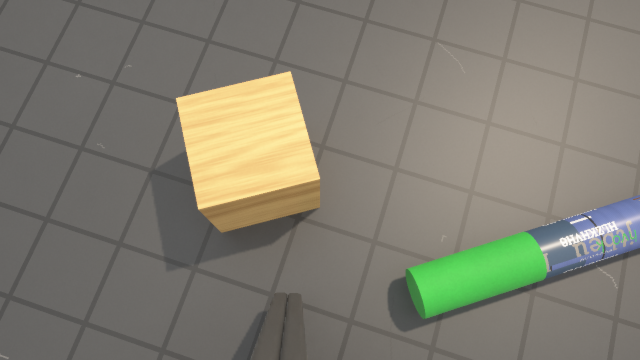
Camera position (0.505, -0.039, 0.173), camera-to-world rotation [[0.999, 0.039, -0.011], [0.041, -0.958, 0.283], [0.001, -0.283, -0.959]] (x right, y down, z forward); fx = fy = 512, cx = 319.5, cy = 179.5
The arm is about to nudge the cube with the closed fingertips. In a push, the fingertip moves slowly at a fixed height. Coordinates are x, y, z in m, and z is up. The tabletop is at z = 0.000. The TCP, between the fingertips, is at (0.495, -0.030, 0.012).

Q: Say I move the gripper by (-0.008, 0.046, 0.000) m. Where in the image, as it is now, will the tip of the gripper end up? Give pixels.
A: (270, 155)

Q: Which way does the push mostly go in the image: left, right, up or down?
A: up

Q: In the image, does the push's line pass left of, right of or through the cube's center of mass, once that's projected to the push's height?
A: Right of it

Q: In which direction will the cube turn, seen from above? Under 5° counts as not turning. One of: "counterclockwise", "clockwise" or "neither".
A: counterclockwise

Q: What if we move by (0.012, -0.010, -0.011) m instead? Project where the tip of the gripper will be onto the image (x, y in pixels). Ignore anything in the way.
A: (325, 333)

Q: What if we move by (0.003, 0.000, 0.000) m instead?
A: (298, 298)

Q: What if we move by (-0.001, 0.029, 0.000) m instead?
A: (289, 206)

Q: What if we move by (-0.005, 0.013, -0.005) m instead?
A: (277, 257)

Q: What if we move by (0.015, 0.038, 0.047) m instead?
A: (348, 125)

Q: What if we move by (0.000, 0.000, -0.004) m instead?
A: (288, 299)
